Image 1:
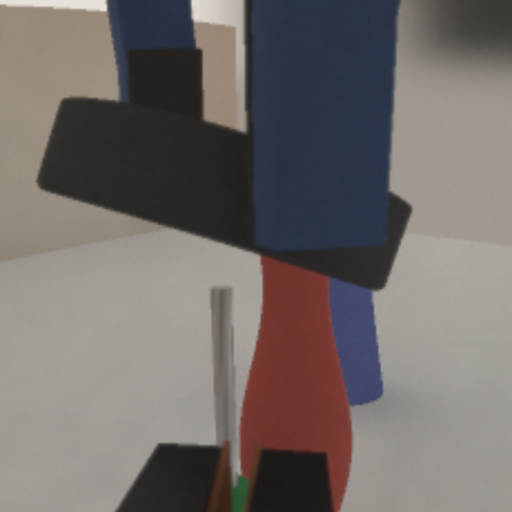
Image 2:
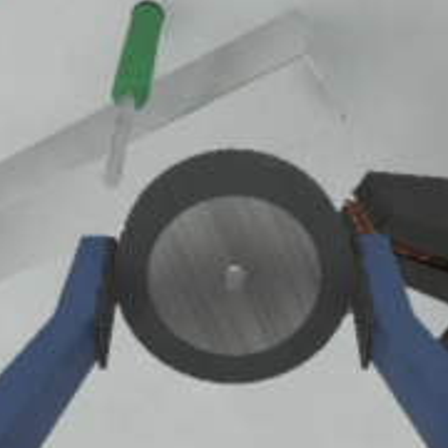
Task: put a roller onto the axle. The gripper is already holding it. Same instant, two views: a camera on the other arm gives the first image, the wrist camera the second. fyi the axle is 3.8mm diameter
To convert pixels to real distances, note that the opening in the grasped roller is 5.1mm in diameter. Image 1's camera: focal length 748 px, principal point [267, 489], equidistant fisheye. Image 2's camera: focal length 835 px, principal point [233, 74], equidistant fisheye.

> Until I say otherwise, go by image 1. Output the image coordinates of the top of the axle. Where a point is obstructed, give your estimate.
[221, 287]

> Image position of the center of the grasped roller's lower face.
[210, 235]

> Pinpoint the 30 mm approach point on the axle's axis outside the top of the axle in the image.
[216, 116]

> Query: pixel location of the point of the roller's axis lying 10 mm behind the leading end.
[233, 165]

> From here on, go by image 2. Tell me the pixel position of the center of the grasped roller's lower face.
[233, 258]

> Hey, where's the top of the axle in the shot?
[111, 181]

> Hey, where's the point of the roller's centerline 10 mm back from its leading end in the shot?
[234, 275]

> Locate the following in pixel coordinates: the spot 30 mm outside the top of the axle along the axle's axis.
[92, 272]

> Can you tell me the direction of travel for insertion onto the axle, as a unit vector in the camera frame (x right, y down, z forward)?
[0.00, -0.47, 0.88]

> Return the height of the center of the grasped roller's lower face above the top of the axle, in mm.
12.8

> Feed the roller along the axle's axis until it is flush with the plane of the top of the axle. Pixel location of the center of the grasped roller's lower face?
[233, 221]

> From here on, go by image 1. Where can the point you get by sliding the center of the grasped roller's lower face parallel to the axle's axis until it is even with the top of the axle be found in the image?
[213, 327]

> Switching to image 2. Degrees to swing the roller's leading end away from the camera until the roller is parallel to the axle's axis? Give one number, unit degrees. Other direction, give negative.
-20

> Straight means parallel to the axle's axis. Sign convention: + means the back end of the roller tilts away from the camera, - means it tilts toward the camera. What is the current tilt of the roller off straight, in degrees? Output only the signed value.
-20

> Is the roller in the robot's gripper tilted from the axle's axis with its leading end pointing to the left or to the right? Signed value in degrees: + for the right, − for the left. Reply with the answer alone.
+1

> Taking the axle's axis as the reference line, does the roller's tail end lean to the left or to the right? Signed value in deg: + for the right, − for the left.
-1

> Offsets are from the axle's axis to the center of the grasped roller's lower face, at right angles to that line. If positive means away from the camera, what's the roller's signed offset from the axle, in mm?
+7.5 mm

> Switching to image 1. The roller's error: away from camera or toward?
Toward the camera.

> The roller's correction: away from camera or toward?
Away from the camera.
